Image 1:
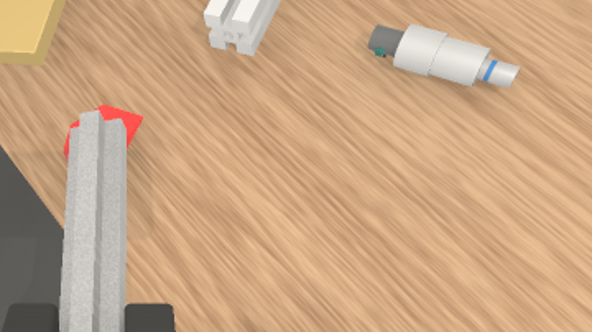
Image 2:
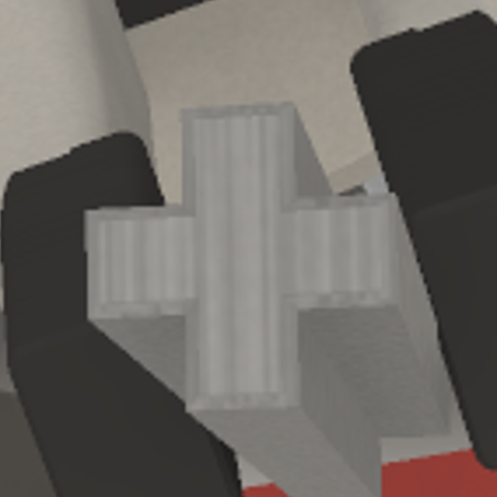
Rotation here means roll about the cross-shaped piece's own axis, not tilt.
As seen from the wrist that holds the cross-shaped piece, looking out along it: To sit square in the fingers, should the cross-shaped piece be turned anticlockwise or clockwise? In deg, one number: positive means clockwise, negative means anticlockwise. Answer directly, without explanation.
+16.3
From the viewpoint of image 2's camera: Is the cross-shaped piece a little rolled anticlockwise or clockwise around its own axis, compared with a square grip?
clockwise
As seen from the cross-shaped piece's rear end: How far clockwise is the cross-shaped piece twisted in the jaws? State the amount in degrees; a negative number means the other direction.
-16.3
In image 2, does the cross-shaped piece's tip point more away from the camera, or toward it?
toward
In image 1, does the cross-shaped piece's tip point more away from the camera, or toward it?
away
